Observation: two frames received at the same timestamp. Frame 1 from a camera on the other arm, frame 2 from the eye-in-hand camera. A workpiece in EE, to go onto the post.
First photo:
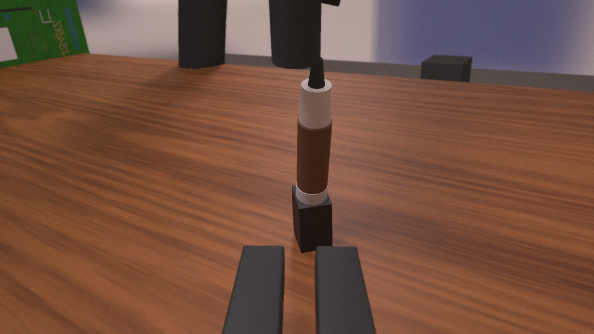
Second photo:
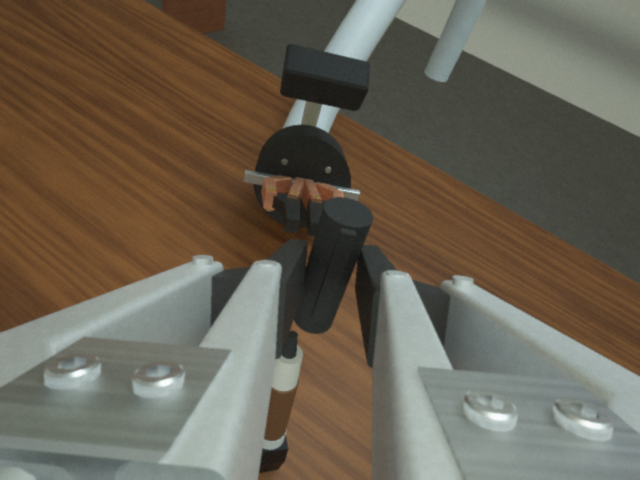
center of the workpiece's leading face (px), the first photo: (296,61)
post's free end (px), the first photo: (317,58)
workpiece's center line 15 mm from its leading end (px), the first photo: (295,17)
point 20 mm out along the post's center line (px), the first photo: (319,5)
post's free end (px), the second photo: (292,334)
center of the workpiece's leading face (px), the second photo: (312,317)
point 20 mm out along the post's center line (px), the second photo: (301,297)
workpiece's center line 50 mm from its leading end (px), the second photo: (343,225)
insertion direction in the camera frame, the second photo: [-0.20, 0.84, 0.50]
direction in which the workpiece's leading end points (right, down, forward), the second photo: [-0.23, 0.77, 0.60]
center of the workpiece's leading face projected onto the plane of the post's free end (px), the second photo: (311,322)
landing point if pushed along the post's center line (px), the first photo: (296,68)
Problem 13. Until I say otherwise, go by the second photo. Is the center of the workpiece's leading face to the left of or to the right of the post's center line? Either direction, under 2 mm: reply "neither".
right
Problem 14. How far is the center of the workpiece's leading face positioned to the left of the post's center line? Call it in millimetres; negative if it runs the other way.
-6.4
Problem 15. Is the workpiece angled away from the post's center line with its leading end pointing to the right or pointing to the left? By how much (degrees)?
left, 3°
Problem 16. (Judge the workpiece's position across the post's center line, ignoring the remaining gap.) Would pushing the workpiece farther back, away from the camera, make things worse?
Yes
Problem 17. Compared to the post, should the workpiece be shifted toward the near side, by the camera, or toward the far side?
Toward the near side, 9.5 mm.
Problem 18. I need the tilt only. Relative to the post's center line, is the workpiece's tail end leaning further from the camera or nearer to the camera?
nearer
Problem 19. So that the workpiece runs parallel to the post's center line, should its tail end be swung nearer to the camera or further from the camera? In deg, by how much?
further, 7°
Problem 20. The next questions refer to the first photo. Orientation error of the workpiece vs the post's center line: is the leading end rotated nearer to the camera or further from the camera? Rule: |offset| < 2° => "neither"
nearer
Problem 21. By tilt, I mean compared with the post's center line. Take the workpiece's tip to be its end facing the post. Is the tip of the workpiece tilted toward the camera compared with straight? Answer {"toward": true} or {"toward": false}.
{"toward": true}
